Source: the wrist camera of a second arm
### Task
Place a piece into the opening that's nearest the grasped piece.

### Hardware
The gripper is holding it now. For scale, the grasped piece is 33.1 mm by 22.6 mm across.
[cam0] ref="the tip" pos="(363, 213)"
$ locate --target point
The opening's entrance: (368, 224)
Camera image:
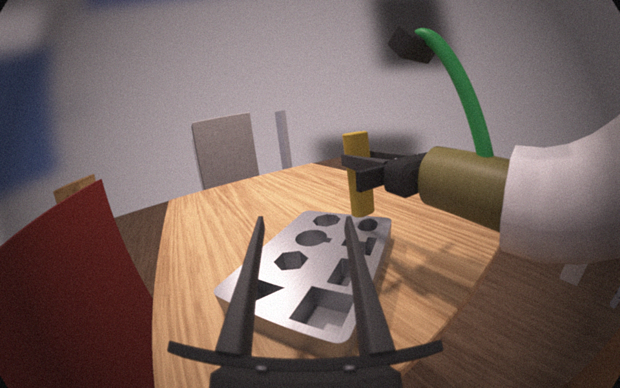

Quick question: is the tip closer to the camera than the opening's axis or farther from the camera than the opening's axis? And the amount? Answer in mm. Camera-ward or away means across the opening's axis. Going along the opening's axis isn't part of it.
Unclear from this view: somewhere between 0.0 mm and 12.0 mm farther. I'd look again from closer, or from another side.
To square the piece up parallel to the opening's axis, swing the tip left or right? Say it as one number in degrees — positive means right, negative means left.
-3
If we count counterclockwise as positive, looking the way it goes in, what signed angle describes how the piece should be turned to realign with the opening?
36°
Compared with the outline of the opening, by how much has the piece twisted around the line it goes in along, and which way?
Clockwise, 36°.
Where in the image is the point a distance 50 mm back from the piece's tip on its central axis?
(359, 176)
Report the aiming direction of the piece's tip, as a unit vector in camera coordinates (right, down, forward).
[0.16, 0.94, 0.31]
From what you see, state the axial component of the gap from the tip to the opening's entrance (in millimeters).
16.3 mm
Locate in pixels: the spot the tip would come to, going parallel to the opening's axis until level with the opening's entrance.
(363, 223)
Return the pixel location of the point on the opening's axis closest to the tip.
(368, 213)
